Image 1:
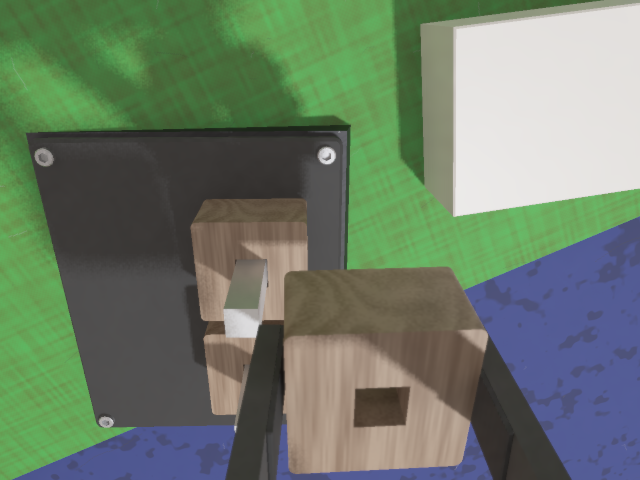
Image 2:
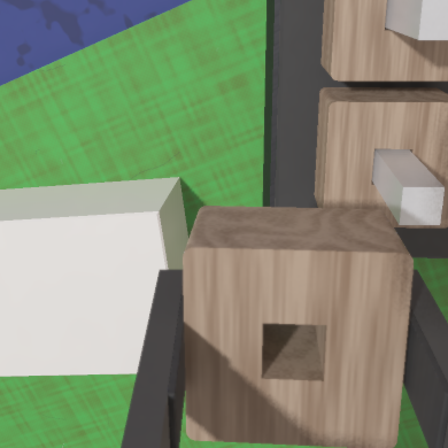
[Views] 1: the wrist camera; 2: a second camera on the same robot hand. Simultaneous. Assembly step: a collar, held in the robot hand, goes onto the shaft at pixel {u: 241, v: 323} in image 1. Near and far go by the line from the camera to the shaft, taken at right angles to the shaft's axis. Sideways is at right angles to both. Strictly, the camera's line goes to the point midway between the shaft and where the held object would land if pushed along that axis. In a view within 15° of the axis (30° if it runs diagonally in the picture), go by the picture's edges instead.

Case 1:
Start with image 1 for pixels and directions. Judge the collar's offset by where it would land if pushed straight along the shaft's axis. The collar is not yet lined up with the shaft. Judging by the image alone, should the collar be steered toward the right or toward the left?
Toward the left
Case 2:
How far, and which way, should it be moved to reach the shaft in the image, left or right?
30.6 mm left
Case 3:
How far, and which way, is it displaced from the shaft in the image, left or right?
30.6 mm right
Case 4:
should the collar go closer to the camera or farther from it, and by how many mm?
farther from the camera, 11.5 mm
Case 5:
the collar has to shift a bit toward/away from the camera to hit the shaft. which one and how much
away, 11.5 mm
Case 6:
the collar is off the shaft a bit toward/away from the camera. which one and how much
toward, 11.5 mm
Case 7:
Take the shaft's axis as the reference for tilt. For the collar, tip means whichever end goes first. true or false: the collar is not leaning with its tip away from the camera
true
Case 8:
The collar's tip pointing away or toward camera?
toward
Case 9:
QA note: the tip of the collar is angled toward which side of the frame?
Left
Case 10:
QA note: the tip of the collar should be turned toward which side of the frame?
Right
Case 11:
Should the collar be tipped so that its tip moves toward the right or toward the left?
Its tip should move toward the right.
